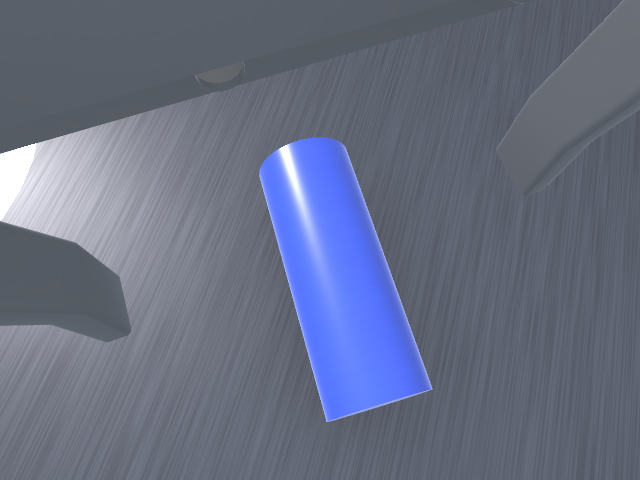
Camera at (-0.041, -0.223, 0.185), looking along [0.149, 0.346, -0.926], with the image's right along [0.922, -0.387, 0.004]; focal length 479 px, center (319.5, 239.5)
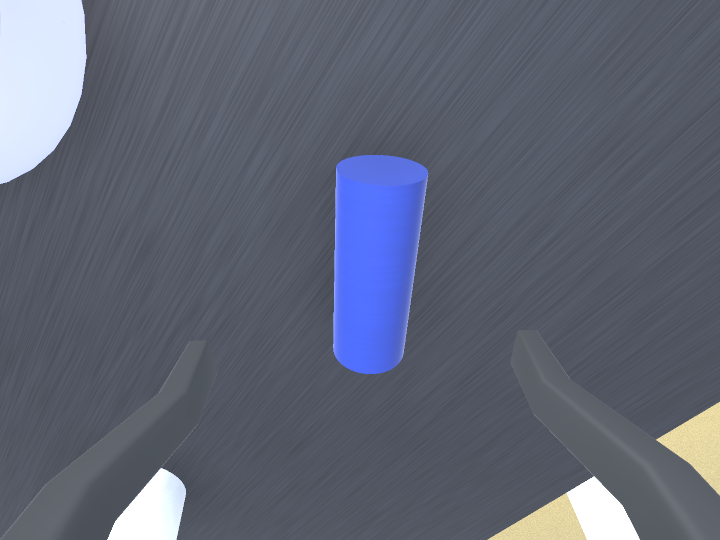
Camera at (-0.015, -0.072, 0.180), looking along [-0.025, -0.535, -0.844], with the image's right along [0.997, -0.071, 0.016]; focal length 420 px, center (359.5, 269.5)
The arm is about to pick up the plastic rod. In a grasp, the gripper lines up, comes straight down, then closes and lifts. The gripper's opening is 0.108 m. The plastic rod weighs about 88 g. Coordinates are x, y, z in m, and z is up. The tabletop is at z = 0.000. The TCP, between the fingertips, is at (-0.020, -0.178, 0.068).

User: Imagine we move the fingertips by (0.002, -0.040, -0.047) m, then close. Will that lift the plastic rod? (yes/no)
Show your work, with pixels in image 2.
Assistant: Open fingertips: (263, 348) and (476, 341)
Their height above the table: 0.021 m
Way in: clear.
The fingers overlap it by 0.016 m from their tips.
Width at the pads: 0.036 m
Once gripped, the pads press on it about 5° from head-on.
Weight: about 88 g
Center of mass: (374, 270), 0.044 m horizontally from the middle of where it's gripped
The pads can hold that.
Answer: yes

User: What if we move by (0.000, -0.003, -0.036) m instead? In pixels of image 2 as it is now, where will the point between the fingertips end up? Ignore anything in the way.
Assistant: (361, 298)

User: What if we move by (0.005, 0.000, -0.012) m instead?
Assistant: (374, 330)
